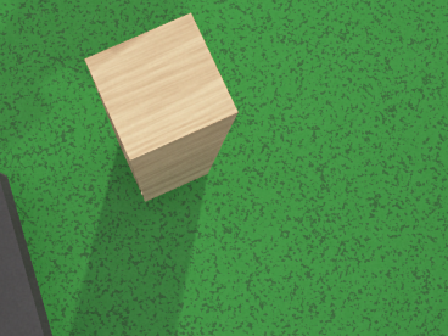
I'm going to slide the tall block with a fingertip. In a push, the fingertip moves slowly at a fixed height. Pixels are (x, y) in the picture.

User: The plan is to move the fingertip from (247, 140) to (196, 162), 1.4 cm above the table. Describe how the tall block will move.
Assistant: It slides, and turns clockwise by about 15° (seen from above).
